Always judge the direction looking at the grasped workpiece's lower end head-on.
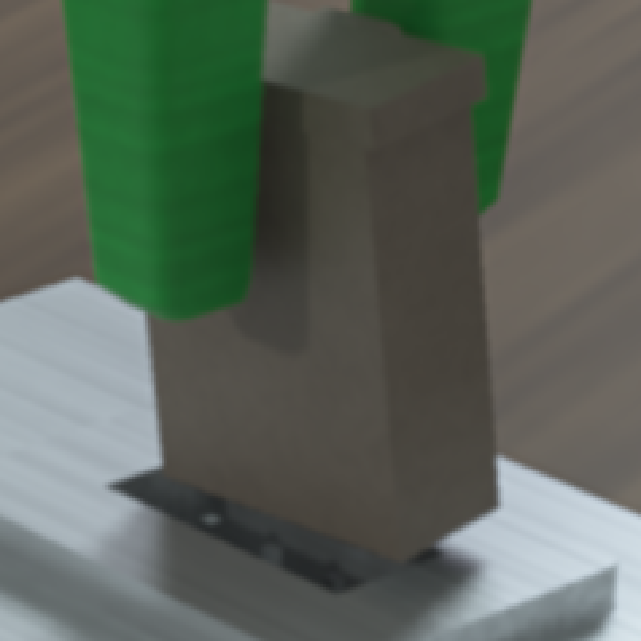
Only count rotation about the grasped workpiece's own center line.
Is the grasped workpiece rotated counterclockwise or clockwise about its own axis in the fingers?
Clockwise
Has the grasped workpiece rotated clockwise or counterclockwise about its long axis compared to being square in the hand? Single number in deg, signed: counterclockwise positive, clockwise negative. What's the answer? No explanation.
-2
